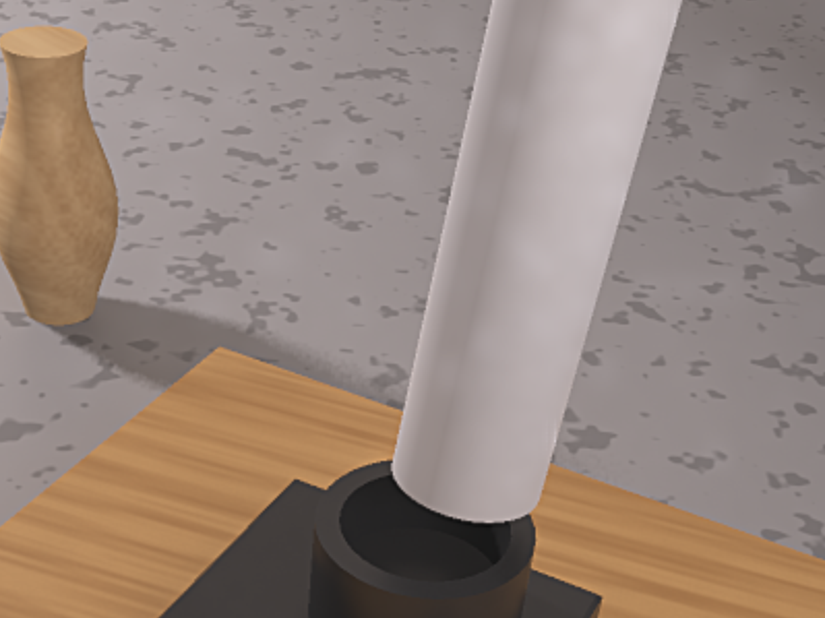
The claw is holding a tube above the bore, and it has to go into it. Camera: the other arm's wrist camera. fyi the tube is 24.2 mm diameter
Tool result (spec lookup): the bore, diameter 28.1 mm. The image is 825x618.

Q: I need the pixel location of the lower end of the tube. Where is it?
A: (466, 479)

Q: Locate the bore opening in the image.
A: (425, 524)

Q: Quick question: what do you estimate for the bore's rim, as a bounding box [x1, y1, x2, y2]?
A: [339, 472, 511, 581]

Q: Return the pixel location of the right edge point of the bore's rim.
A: (511, 536)

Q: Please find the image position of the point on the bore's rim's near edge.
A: (416, 580)

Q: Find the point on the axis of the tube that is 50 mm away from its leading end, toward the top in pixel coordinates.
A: (539, 185)

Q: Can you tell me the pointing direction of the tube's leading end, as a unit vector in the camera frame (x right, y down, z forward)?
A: [-0.16, 0.84, 0.53]

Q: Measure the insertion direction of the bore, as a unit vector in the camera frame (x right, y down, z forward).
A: [-0.06, 0.80, 0.60]

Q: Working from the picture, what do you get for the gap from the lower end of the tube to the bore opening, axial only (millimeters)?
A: 8.5 mm

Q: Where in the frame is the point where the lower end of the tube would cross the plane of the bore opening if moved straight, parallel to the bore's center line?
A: (459, 520)

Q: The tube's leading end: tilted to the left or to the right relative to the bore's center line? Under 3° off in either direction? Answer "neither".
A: left

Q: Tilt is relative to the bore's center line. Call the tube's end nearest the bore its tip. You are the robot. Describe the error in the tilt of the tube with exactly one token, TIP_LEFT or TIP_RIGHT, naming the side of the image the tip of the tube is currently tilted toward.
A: TIP_LEFT

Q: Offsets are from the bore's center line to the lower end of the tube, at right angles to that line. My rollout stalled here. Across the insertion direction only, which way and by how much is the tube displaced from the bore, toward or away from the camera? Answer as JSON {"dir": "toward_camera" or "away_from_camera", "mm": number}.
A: {"dir": "away_from_camera", "mm": 2.3}

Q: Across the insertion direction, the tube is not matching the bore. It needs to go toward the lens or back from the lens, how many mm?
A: Toward the lens, 2.3 mm.

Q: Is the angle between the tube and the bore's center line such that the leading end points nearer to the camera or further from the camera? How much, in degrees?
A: nearer, 5.5°

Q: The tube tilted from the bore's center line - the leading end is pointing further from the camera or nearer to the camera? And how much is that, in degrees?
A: nearer, 5.5°
